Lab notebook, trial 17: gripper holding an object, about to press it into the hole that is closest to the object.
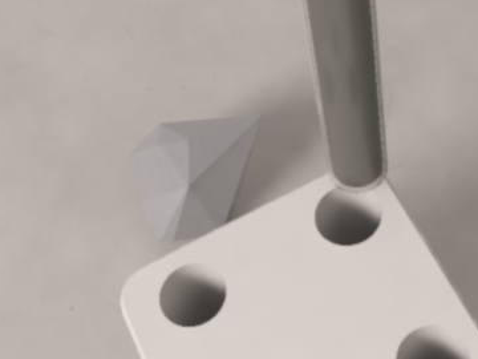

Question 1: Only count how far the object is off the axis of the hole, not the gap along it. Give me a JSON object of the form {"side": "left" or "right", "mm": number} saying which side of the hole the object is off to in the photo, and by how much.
{"side": "right", "mm": 5}
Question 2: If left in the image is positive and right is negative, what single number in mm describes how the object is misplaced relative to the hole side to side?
-5 mm
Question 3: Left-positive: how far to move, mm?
5 mm
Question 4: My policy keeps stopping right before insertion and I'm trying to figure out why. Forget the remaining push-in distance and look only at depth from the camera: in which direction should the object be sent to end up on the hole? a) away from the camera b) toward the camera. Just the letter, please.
b
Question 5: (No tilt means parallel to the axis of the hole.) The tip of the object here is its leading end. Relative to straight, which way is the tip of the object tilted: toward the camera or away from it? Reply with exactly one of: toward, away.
toward
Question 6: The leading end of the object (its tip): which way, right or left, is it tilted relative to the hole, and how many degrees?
Left, 4°
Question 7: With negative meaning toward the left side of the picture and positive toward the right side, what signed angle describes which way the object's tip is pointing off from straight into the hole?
-4°
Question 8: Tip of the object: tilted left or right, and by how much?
Left by 4°
